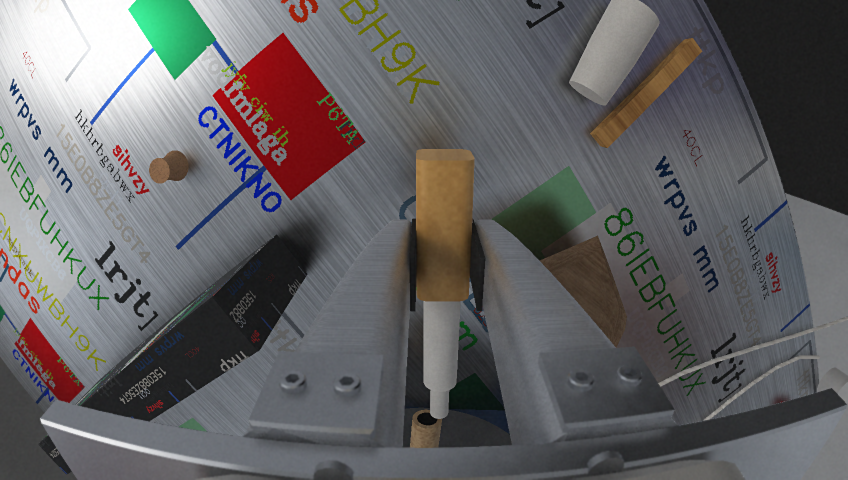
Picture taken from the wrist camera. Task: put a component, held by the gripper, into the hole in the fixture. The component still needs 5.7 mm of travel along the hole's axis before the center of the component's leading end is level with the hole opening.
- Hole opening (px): (427, 418)
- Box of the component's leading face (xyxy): [430, 406, 448, 419]
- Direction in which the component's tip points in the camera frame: [0.00, 0.93, 0.38]
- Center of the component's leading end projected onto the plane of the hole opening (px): (437, 423)
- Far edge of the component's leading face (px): (439, 406)
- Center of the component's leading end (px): (439, 412)
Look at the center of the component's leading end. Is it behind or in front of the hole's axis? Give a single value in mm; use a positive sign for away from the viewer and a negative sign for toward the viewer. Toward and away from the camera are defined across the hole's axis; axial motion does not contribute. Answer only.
-2
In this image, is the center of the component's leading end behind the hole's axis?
No
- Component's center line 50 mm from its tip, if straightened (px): (452, 300)
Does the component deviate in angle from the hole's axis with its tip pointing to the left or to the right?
Right
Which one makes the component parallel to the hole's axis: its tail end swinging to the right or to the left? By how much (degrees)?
Right, 4°
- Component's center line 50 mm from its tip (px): (441, 306)
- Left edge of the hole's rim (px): (417, 417)
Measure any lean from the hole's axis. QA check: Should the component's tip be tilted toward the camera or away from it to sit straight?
The tip should be tilted 5° toward the camera.
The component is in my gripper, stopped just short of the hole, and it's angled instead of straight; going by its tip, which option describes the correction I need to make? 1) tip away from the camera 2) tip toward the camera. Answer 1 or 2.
2
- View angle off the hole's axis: 50°
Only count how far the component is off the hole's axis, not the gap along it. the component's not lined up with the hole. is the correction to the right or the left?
to the left
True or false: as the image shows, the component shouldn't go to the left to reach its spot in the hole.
False
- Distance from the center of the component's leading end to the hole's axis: 5 mm
